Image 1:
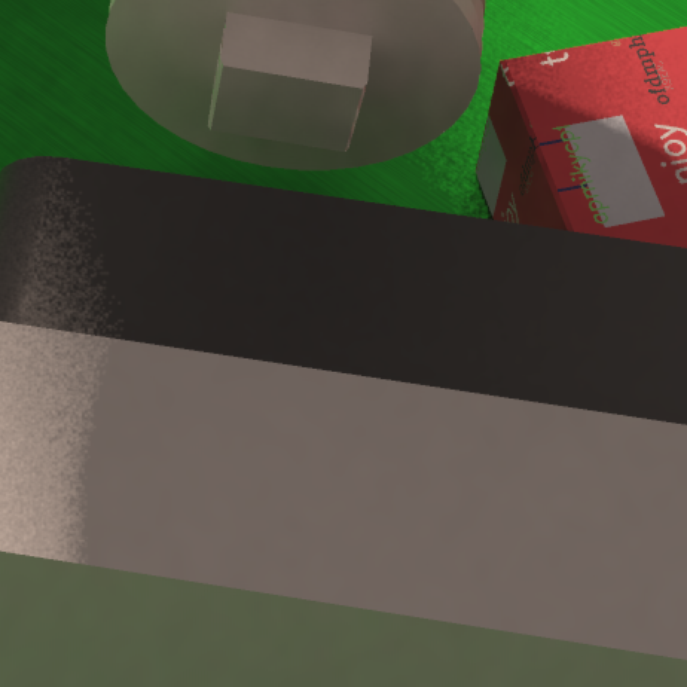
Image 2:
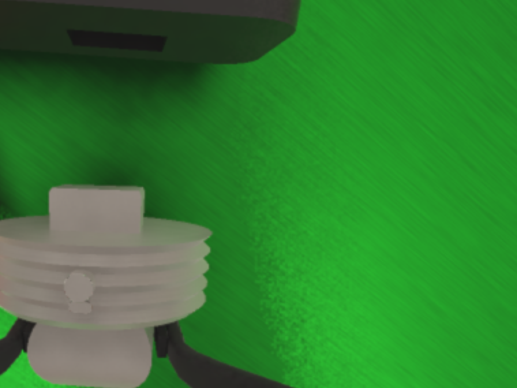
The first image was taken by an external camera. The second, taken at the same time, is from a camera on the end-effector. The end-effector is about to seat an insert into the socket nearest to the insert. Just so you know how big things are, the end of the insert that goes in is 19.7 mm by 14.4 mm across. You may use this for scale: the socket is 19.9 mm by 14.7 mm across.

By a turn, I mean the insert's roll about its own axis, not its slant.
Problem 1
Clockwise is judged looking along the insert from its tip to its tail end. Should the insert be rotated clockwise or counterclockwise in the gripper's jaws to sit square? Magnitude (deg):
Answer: counterclockwise, 5 degrees
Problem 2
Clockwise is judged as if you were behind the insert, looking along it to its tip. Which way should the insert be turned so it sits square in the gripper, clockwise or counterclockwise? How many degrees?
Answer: clockwise, 5 degrees
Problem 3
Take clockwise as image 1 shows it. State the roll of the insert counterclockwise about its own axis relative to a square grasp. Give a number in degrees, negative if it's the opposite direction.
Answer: -5
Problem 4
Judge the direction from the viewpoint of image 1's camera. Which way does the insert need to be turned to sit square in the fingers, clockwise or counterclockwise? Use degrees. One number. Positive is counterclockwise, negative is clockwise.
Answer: 5
